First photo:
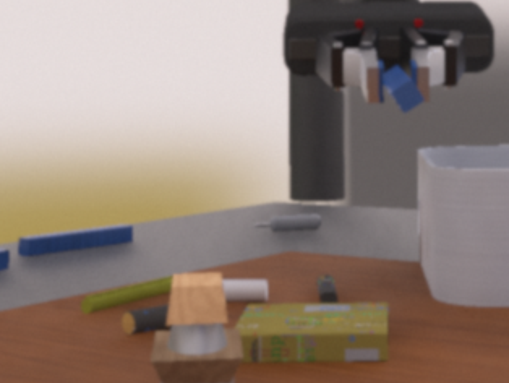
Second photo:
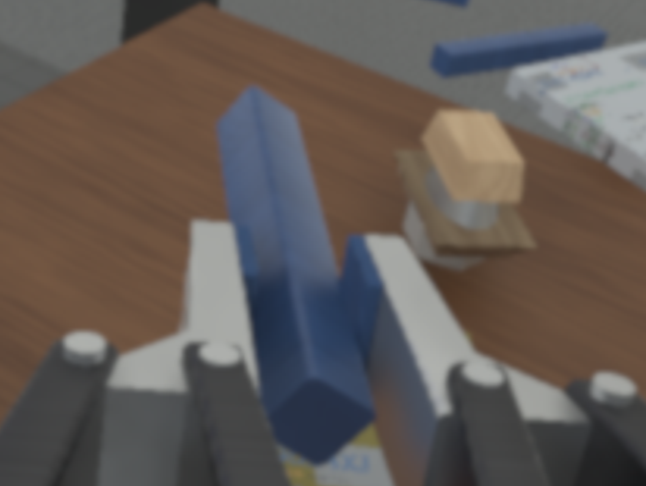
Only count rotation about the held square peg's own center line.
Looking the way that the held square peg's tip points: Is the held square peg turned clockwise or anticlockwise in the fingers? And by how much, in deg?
clockwise, 32°
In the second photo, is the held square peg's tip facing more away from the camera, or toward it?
away
